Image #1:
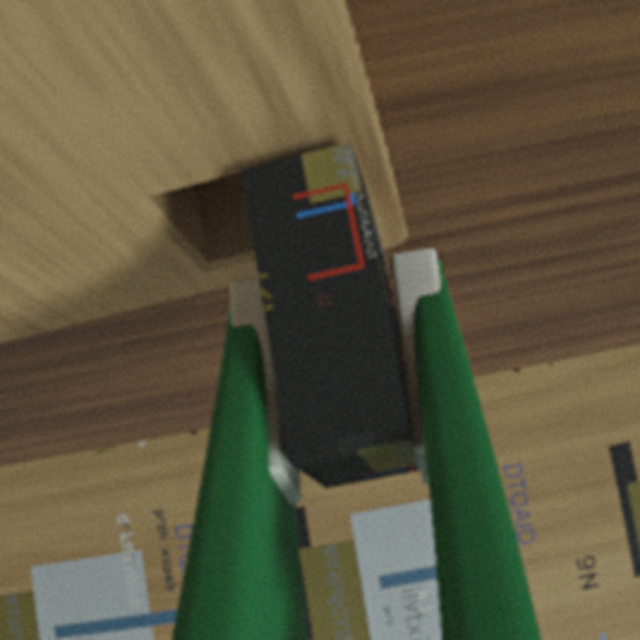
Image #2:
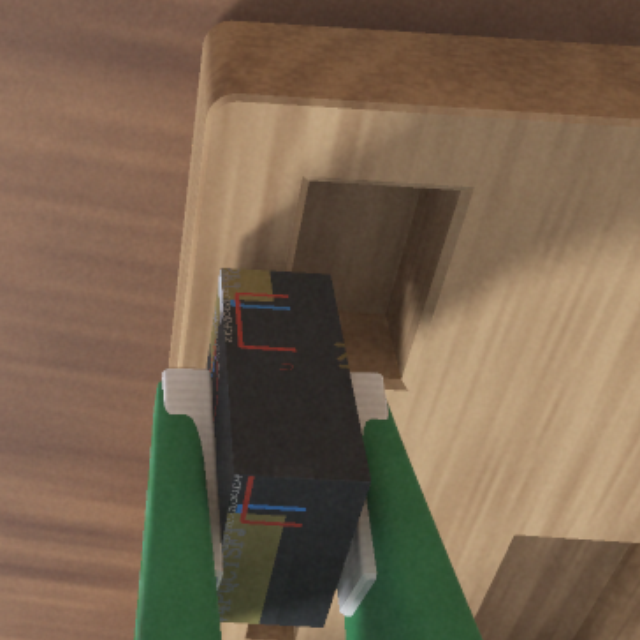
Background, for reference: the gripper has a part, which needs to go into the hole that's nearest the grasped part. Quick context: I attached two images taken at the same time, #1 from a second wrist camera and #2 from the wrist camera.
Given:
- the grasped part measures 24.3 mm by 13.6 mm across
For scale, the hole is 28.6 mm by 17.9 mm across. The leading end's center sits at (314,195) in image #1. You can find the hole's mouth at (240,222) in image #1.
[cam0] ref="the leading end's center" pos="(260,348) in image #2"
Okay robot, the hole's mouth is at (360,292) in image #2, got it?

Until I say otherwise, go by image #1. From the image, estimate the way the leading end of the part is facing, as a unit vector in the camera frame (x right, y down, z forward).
[-0.13, -0.95, 0.28]

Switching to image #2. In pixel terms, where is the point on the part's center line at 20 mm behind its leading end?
(271,455)

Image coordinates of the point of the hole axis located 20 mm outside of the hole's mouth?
(382,393)

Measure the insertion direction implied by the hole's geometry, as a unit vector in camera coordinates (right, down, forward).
[0.05, -0.70, 0.71]

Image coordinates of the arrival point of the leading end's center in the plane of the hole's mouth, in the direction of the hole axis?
(259,337)

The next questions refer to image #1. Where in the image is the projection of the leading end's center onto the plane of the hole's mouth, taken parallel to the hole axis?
(310,179)

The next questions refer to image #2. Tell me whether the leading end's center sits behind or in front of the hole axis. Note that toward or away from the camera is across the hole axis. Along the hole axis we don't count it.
Behind

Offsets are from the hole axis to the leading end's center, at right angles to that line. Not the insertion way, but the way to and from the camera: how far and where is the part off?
4.3 mm too far from the camera

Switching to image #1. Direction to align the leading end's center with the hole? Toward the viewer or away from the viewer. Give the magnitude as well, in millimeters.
9.6 mm away

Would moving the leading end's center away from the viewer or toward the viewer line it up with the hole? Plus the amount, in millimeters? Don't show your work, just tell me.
9.6 mm away
